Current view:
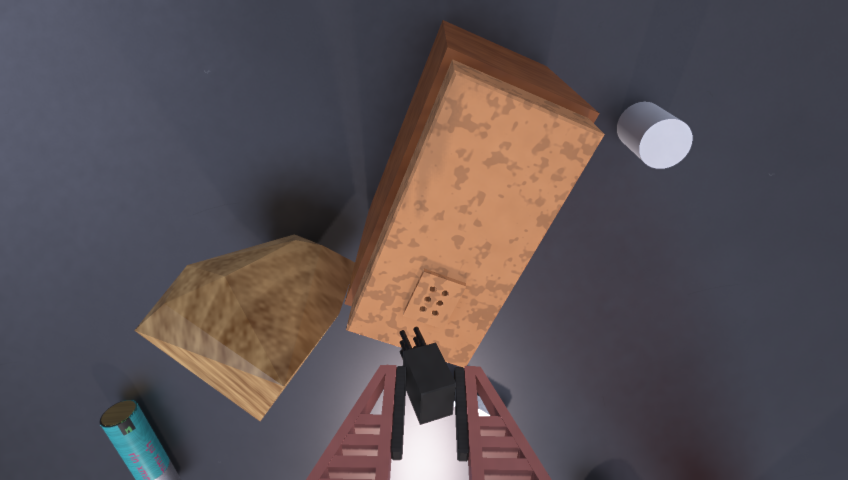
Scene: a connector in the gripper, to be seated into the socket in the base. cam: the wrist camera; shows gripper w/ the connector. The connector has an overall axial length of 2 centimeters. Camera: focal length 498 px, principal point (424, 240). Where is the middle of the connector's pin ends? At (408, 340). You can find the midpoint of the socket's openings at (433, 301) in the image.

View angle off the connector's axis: 52°
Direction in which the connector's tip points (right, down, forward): [-0.35, -0.58, 0.74]
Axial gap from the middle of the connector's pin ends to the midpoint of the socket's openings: 13.3 mm
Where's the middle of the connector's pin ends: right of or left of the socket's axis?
Left
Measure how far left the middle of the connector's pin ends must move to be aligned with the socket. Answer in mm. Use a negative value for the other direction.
-6.1
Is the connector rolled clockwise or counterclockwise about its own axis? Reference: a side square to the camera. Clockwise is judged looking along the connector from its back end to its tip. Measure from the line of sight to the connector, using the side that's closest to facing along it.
Clockwise
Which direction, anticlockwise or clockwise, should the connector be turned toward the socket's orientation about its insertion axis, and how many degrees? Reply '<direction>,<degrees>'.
clockwise,22
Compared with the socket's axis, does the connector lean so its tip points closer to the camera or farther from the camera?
Closer
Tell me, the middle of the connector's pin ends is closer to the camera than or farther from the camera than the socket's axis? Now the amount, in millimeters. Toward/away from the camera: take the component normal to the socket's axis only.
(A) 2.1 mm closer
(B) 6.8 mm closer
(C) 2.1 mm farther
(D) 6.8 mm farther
C
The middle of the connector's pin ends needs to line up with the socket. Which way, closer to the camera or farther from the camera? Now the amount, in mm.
Closer, 2.1 mm
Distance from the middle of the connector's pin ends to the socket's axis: 6.5 mm
